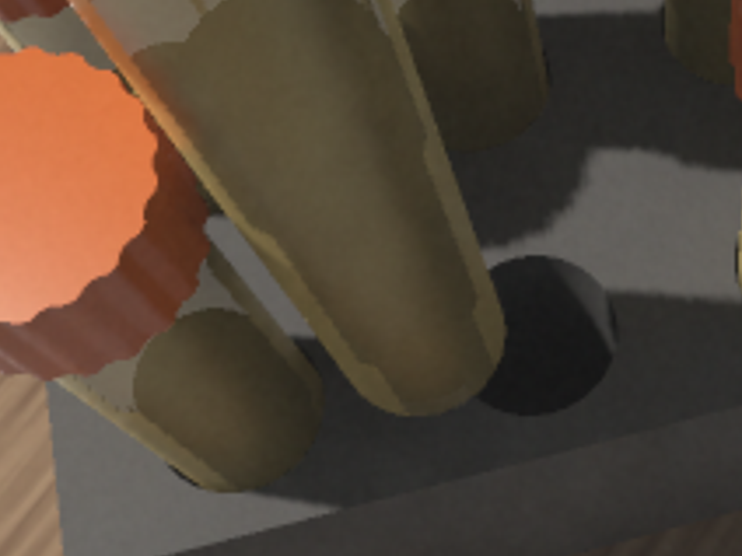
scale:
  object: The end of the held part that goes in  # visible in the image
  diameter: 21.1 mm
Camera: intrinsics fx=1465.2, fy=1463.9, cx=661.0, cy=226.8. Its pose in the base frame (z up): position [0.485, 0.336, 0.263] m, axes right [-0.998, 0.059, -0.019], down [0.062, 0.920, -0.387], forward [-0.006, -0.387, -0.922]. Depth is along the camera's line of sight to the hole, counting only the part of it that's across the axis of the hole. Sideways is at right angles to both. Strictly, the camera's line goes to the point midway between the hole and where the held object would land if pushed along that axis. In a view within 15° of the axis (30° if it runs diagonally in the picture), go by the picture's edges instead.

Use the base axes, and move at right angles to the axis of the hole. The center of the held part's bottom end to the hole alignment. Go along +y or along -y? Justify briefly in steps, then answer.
Move right ≈ 13.2 mm, along [-0.94, -0.35, 0.00]
Move farther from the camera ≈ -3.1 mm, along [0.35, -0.94, 0.00]
y: 13.2 × -0.35 + -3.1 × -0.94 = -1.7 mm
=> -y
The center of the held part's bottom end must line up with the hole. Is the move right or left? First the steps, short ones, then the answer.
Lower end at (423, 338), hole at (533, 333)
Gap along the axis ≈ 6.1 mm
Pushed straight in, it lands at (431, 352)
Its miss has a component of 101.1 px left
Scale that way ≈ 7.66 px/mm
Offset = 101.1 / 7.66 = 13.2 mm
=> Right
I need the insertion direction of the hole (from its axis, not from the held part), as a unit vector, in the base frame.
[0.00, 0.00, -1.00]
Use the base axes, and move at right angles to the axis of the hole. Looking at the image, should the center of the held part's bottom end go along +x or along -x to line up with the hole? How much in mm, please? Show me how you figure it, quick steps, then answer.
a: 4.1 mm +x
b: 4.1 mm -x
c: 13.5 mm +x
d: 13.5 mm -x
Move right ≈ 13.2 mm, along [-0.94, -0.35, 0.00]
Move farther from the camera ≈ -3.1 mm, along [0.35, -0.94, 0.00]
x: 13.2 × -0.94 + -3.1 × 0.35 = -13.5 mm
=> d
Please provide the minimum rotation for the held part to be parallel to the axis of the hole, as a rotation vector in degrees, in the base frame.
[0, 0, 0]
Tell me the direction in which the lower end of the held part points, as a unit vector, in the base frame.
[0.00, 0.00, -1.00]
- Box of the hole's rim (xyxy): [448, 255, 616, 415]
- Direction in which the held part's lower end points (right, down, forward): [0.02, 0.39, 0.92]
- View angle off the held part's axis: 21°
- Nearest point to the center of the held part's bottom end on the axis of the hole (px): (528, 318)
